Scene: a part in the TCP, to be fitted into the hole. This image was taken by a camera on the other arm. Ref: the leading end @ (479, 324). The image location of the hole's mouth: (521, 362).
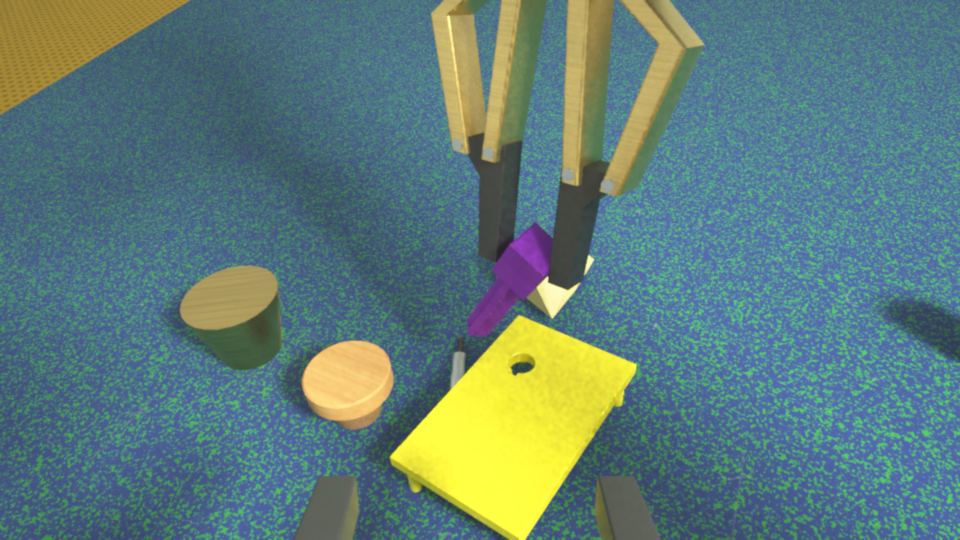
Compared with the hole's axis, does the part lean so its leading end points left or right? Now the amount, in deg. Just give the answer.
Left, 23.5 degrees

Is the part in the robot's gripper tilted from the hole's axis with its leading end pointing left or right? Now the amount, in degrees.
Left, 23.5 degrees

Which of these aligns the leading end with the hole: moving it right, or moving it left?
Right

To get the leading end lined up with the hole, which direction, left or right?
Right

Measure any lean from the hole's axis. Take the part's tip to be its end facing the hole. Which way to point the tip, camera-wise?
Toward the camera.

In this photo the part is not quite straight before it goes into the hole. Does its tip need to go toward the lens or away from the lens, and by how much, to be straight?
Toward the lens, 20.1°

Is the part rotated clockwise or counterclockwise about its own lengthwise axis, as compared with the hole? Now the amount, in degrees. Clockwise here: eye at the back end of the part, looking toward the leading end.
Clockwise, 2.0 degrees

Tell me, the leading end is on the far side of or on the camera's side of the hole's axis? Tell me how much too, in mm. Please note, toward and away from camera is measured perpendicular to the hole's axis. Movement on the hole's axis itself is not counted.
Far side, 4.1 mm

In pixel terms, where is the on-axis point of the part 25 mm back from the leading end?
(499, 299)

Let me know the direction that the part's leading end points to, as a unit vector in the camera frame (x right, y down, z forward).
[-0.34, 0.50, 0.80]

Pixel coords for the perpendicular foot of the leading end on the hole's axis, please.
(520, 327)

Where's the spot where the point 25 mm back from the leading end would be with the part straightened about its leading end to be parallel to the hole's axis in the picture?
(475, 283)

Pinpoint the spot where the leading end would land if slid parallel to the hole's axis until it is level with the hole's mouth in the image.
(483, 359)
